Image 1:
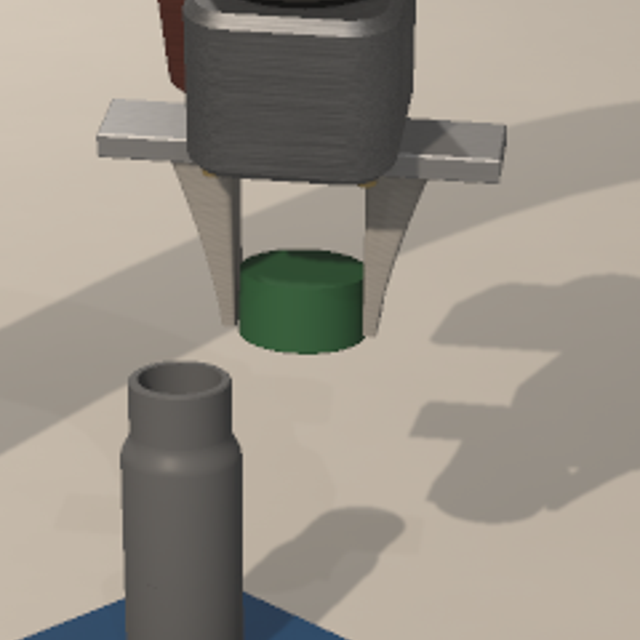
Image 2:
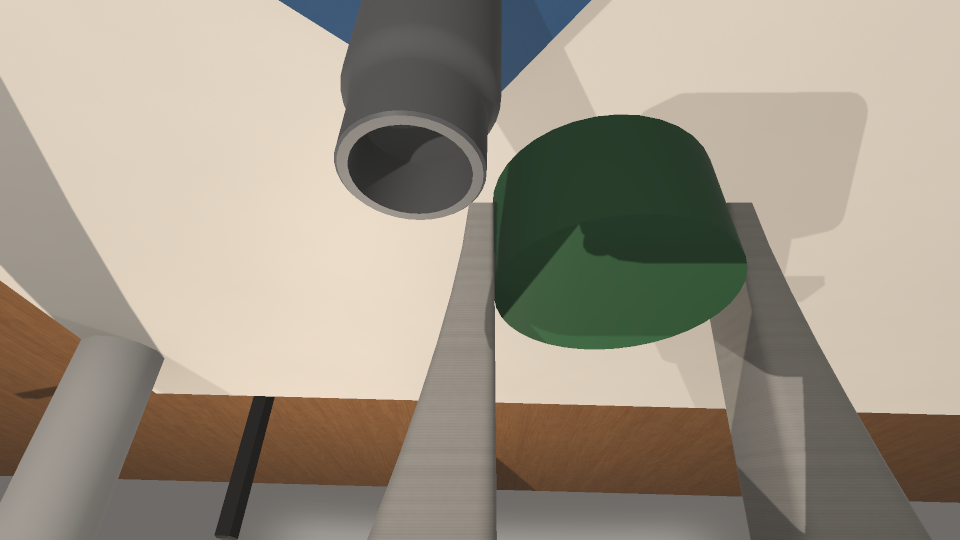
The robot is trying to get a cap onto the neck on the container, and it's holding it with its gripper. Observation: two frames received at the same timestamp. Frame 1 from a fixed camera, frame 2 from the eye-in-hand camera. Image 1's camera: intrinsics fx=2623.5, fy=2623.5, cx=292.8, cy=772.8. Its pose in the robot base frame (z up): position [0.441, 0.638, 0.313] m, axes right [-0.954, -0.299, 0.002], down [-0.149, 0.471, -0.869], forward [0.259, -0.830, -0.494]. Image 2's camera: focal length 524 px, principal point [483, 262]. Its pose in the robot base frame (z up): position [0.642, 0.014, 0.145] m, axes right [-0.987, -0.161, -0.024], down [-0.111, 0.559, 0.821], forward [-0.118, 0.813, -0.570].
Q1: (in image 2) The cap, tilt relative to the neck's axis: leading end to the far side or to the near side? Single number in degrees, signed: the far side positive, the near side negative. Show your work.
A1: If it were straight, the cap would be seen about 49° from end-on
It's seen about 48° from end-on
Its tail end leans 49 - 48 = 1° to the near side, so its leading end points to the far side
Answer: 1
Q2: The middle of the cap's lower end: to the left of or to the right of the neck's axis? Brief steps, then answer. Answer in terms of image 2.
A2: Leading end at [599, 200], neck at [410, 173]
Gap along the axis ≈ 10.7 mm
Pushed straight on, it lands at [592, 147]
Its miss has a component of 180.9 px right
Scale that way ≈ 6.26 px/mm
Offset = 180.9 / 6.26 = 28.9 mm
Answer: Right
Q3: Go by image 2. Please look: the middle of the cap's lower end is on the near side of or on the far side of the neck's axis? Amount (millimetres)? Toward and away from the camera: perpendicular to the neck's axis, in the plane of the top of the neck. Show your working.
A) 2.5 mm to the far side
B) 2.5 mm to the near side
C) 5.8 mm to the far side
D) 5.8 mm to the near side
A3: Image 2: leading end at [599, 200], neck at [410, 173]
Image 1: leading end at [302, 333], neck at [179, 378]
Let g be the gap along the axis, d the offset away from image 2's camera, and s the offset to the right in image 2
s ≈ 28.9 mm
In image 2 it looks -0.7 mm out along the axis: 0.72 g + 0.67 d - 0.16 s = -0.7
In image 1 it looks 10.4 mm out along the axis: 0.93 g - 0.35 d - 0.06 s = 10.4
Solving: g = 10.9 mm, d = -5.8 mm
Answer: D
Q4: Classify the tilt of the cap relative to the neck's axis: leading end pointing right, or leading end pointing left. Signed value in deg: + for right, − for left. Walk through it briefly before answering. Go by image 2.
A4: Leading end at [599, 200]
10 mm back along its center line: [609, 256]
If it were straight, that would be at [607, 257]
The difference has a component of 1.9 px right
At about 7.63 px/mm, that's 1.9 / 7.63 = 0.2 mm
Its tail end leans asin(0.2 / 10) = 1° that way, so its leading end points left
Answer: -1
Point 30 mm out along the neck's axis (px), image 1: [177, 258]
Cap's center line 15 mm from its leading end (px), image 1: [304, 272]
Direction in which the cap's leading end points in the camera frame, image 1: [-0.03, 0.88, 0.48]
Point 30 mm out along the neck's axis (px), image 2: [387, 337]
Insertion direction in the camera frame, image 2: [0.02, -0.82, 0.57]
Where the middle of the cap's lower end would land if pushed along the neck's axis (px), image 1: [302, 375]
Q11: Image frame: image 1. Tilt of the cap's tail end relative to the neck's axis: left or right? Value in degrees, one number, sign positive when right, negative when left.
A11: 2
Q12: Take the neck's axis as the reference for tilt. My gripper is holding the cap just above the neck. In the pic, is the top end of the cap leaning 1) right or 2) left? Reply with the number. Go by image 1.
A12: 1
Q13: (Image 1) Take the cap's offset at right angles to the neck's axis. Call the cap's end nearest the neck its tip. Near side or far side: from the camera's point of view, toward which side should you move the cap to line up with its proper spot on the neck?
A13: Near side
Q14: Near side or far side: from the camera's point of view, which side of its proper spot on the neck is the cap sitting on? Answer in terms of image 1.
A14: Far side
